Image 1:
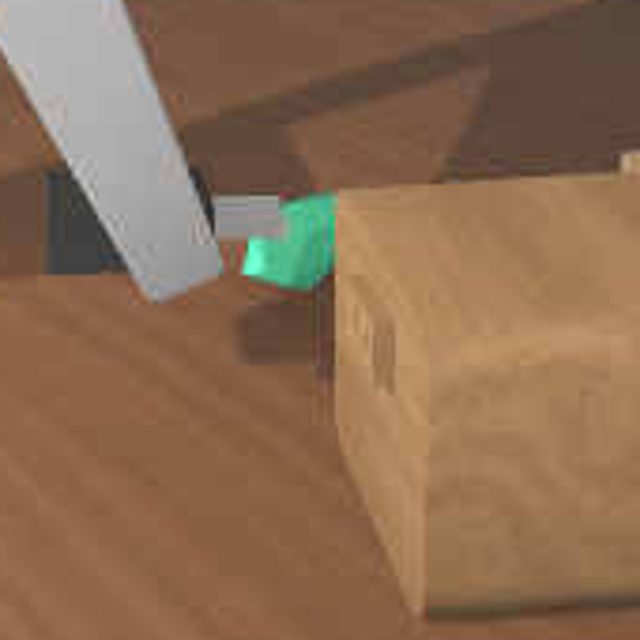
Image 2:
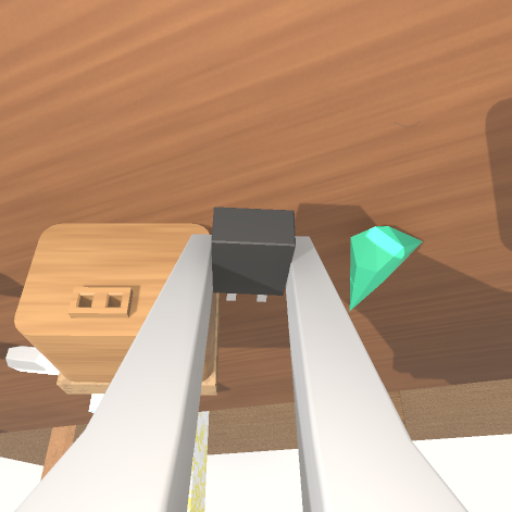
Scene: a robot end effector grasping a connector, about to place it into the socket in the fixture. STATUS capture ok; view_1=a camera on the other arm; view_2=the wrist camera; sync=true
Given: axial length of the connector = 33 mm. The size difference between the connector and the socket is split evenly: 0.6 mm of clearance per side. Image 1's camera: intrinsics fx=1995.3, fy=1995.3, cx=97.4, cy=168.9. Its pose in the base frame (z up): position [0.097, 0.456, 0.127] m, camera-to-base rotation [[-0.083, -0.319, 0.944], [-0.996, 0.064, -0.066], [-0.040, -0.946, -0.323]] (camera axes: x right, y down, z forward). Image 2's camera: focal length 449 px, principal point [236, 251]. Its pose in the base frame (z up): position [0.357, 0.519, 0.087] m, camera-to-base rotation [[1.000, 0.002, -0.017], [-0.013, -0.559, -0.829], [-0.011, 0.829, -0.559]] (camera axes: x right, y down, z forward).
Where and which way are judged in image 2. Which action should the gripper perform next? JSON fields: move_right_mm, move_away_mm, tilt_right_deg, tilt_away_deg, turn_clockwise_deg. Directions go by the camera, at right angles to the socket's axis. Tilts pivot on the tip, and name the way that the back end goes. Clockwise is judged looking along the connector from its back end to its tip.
{"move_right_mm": -37.9, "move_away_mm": 13.2, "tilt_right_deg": -2, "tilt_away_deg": 3, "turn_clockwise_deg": -1}
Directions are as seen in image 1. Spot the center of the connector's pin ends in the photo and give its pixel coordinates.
[283, 216]
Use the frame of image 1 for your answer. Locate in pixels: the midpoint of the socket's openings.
[358, 329]
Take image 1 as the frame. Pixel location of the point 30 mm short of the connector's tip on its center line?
[69, 220]
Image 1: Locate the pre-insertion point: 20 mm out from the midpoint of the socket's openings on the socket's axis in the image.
[195, 340]
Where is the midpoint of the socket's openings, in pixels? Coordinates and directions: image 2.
[99, 300]
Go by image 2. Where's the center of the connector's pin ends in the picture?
[246, 297]
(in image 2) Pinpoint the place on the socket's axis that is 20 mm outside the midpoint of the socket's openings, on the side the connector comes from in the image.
[77, 260]
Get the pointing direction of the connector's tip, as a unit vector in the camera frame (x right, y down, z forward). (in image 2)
[-0.03, 0.53, 0.85]
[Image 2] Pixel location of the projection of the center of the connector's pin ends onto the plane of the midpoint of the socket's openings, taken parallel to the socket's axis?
[246, 301]
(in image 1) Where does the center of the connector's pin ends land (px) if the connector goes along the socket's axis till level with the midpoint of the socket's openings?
[299, 215]
